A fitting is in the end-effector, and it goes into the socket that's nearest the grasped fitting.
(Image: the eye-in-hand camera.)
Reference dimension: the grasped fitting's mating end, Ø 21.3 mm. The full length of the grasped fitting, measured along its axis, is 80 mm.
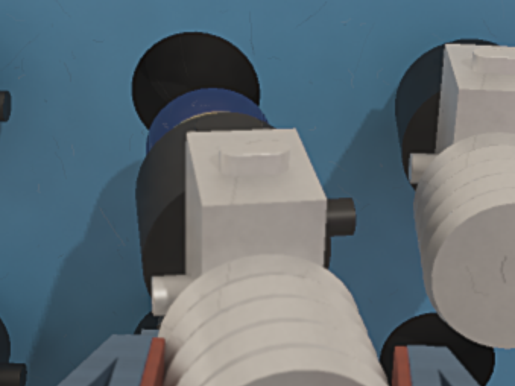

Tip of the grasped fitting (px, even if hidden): (209, 144)
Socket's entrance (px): (195, 92)
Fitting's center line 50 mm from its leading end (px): (250, 305)
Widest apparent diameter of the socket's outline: 130 px
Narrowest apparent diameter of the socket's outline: 118 px
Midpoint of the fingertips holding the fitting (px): (279, 376)
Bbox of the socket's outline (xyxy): [131, 31, 260, 151]
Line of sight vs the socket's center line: 22.5°
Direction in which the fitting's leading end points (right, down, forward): [-0.22, -0.36, 0.91]
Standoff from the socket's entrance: 23.5 mm
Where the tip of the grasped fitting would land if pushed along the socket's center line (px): (222, 93)
